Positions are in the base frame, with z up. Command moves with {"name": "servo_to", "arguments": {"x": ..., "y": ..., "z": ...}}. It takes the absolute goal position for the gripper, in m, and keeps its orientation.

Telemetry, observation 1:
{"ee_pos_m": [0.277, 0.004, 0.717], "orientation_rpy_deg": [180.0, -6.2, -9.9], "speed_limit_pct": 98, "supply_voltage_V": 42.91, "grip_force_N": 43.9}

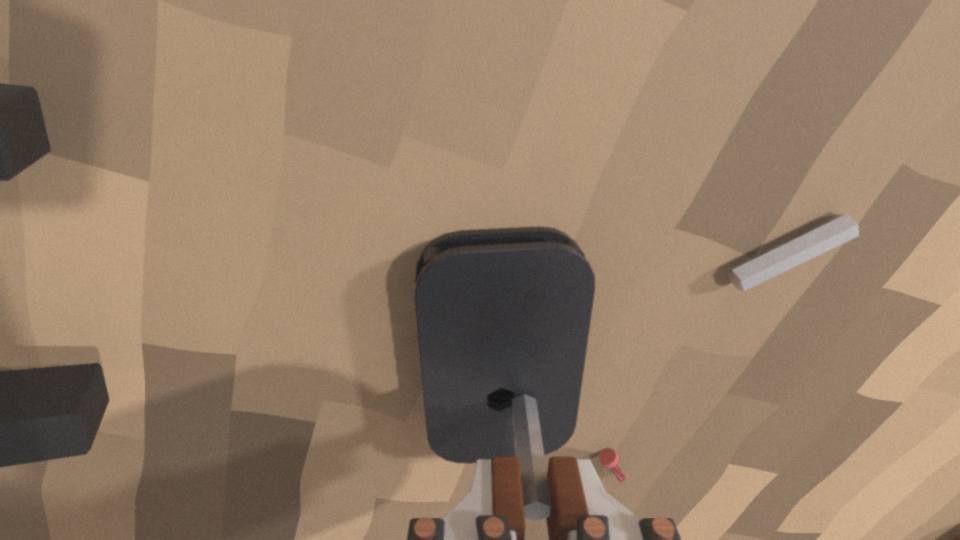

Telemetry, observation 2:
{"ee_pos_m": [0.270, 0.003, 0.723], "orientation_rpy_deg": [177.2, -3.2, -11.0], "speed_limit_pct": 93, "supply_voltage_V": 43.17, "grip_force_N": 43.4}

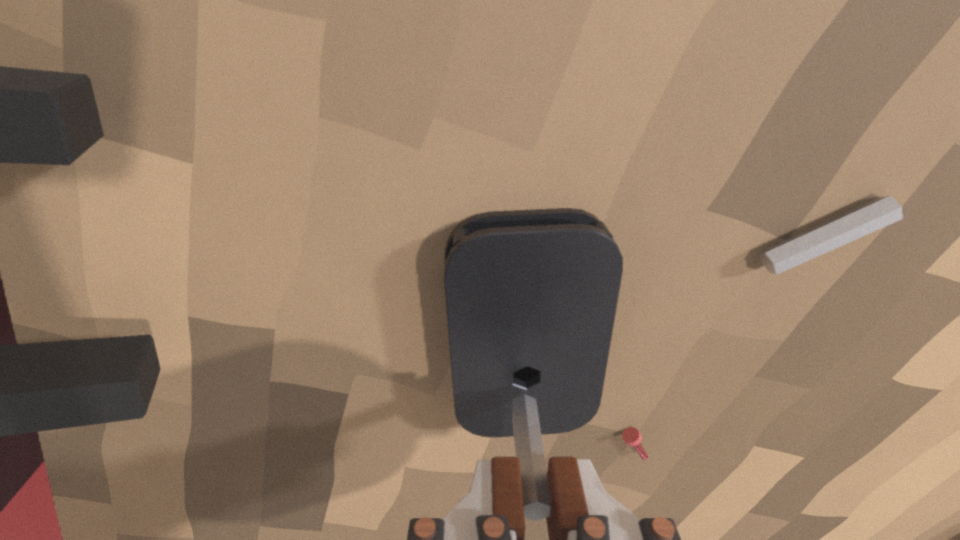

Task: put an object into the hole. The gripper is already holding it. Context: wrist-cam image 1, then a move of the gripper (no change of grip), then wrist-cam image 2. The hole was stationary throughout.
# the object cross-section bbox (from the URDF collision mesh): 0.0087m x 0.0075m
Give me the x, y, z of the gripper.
[0.270, 0.003, 0.723]

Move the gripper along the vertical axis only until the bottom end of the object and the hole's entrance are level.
{"name": "servo_to", "arguments": {"x": 0.270, "y": 0.003, "z": 0.717}}
